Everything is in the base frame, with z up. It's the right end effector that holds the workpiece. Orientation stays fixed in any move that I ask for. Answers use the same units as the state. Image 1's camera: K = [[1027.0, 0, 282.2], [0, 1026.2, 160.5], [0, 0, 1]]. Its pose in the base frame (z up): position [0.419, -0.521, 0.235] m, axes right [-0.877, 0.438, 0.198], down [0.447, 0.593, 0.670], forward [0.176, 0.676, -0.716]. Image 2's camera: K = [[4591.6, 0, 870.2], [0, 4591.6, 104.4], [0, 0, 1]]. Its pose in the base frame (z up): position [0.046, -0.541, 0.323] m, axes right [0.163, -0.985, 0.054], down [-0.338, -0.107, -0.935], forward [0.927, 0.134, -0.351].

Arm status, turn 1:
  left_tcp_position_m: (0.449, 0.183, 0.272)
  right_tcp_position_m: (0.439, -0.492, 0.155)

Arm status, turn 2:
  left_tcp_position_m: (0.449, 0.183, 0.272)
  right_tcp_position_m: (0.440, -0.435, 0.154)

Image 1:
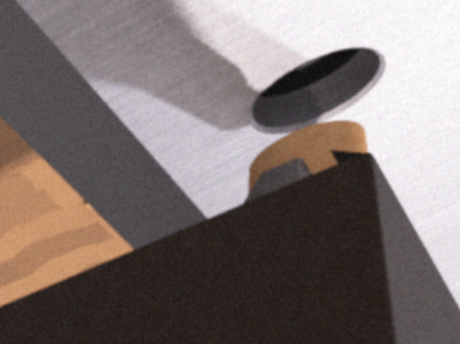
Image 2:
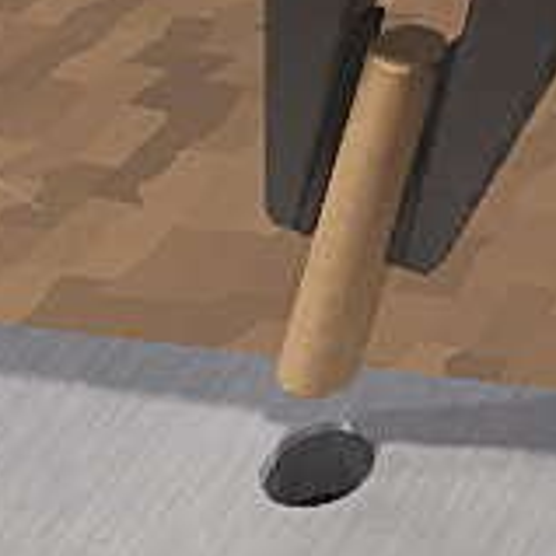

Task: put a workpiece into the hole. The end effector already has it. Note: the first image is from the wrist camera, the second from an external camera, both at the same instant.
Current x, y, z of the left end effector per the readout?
(0.449, 0.183, 0.272)
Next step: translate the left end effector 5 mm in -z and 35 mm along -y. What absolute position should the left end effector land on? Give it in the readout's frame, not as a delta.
(0.449, 0.148, 0.267)
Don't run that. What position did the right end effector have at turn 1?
(0.439, -0.492, 0.155)
